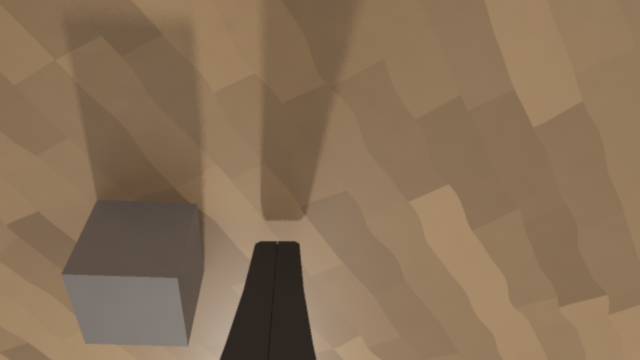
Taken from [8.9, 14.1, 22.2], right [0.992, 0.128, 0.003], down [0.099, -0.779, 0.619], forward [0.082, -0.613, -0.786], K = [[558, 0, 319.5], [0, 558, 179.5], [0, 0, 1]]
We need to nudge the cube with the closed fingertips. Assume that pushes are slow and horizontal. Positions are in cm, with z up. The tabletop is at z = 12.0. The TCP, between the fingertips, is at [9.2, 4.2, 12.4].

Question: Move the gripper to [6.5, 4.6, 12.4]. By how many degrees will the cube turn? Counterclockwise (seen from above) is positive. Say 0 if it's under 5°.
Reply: 30
